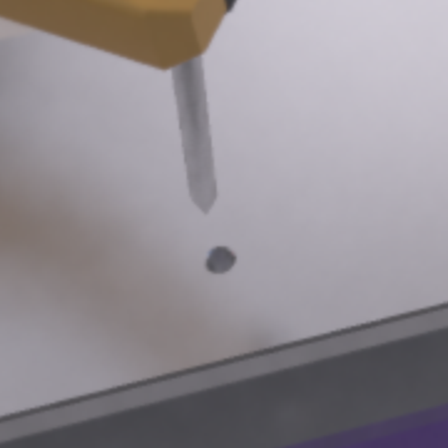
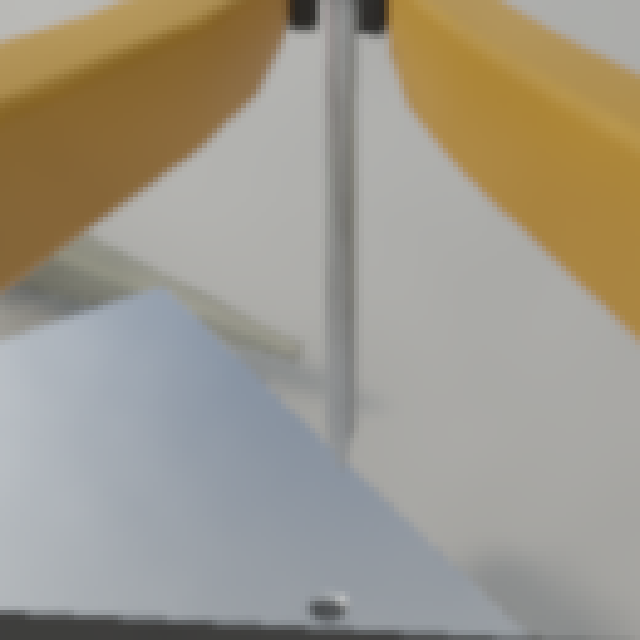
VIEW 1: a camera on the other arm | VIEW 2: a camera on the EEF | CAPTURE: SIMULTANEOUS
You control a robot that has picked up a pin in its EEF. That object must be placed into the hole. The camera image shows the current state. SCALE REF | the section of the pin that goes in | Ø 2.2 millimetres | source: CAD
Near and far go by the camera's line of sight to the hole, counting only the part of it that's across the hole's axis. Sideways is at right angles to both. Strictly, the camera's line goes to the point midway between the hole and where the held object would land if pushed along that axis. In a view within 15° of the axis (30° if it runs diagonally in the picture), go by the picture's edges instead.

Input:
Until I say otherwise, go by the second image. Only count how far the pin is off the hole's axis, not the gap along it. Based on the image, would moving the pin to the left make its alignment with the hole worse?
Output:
No
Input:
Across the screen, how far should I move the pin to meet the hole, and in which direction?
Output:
0.9 mm to the left
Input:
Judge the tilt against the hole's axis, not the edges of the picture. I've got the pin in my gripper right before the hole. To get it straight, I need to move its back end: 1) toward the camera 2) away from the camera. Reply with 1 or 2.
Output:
1
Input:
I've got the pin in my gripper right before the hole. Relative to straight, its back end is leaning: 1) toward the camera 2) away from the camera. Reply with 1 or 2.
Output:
2
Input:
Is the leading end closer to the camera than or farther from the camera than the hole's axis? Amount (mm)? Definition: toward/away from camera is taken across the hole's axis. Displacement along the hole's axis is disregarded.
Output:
farther, 1.7 mm
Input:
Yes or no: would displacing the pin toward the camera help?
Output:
Yes
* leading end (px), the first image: (206, 213)
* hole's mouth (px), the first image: (219, 259)
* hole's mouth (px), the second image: (328, 607)
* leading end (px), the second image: (341, 469)
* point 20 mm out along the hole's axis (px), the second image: (327, 369)
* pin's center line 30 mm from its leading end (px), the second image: (342, 60)
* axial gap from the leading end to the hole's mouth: 10.5 mm
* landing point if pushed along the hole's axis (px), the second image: (341, 591)
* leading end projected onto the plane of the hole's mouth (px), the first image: (232, 272)
